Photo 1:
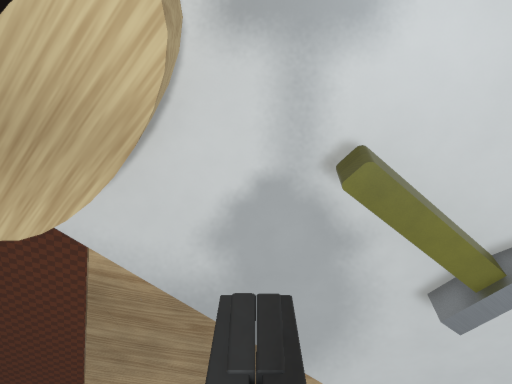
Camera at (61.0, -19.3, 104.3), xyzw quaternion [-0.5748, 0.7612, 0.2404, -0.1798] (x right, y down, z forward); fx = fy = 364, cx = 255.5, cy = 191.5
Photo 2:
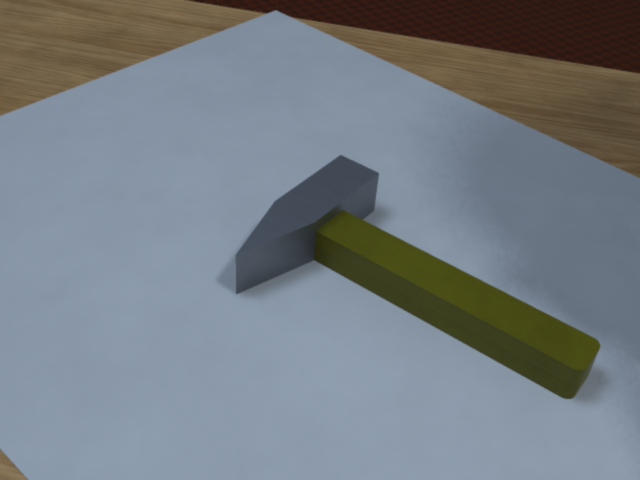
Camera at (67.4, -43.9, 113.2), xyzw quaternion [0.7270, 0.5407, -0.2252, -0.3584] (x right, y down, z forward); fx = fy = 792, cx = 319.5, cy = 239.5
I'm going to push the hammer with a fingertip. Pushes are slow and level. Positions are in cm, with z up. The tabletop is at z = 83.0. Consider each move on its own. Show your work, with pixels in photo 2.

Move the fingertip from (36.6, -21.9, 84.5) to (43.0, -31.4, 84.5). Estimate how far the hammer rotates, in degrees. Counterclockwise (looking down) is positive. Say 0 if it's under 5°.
Center of mass: (323, 222)
Path: (480, 225) to (370, 334)
Looking along the push, its line passes 7.1 cm left of the center of mass.
Pushing on the left turns it clockwise.
Answer: -46

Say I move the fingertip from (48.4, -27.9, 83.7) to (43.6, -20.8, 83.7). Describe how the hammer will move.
Center of mass: (323, 222)
Path: (479, 413) to (555, 314)
Looking along the push, its line passes 13.5 cm right of the center of mass.
Pushing on the right turns it counterclockwise.
Answer: It slides, and turns counterclockwise by about 20° (seen from above).

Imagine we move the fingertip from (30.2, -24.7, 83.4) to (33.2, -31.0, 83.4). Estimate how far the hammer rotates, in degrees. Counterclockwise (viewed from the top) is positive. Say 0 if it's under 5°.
Center of mass: (323, 222)
Path: (393, 185) to (315, 228)
Looking along the push, its line passes 0.8 cm right of the center of mass.
Pushing on the right turns it counterclockwise.
Answer: 19

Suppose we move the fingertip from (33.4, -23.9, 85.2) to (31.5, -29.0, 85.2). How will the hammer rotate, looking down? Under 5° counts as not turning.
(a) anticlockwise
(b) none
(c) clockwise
Center of mass: (323, 222)
Path: (429, 188) to (338, 182)
Looking along the push, its line passes 3.0 cm right of the center of mass.
Pushing on the right turns it counterclockwise.
Answer: a

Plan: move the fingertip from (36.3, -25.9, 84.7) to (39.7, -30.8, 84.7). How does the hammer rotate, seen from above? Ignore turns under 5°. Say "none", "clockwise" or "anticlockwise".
Center of mass: (323, 222)
Path: (417, 231) to (357, 285)
Looking along the push, its line passes 4.7 cm left of the center of mass.
Pushing on the left turns it clockwise.
Answer: clockwise
